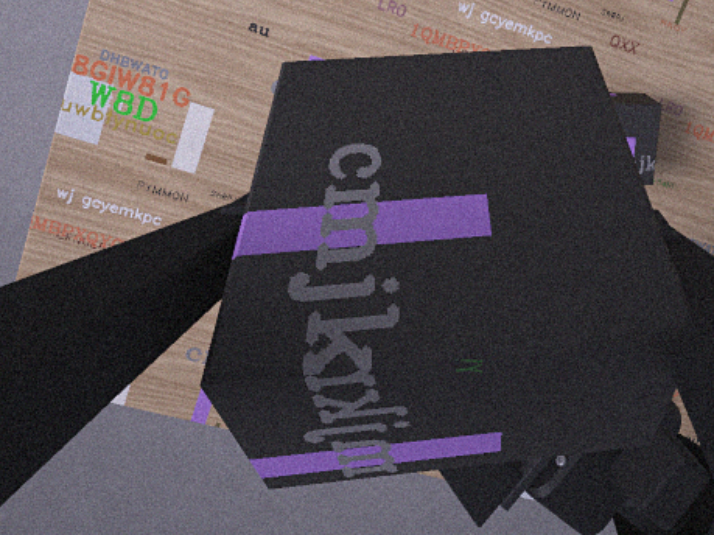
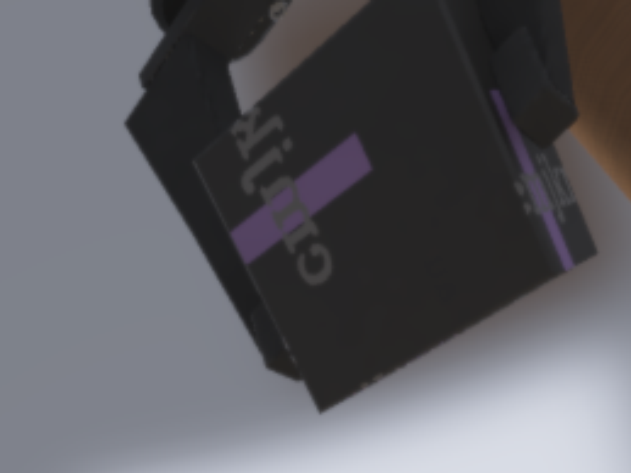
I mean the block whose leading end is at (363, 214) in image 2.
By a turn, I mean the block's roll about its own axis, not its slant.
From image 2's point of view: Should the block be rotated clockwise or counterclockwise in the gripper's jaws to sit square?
Counterclockwise
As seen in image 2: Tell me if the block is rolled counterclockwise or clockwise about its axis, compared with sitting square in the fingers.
Clockwise
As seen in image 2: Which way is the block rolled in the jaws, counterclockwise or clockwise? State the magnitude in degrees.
Clockwise, 10 degrees
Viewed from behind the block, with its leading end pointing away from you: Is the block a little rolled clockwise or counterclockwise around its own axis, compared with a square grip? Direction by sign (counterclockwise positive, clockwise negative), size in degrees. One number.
10
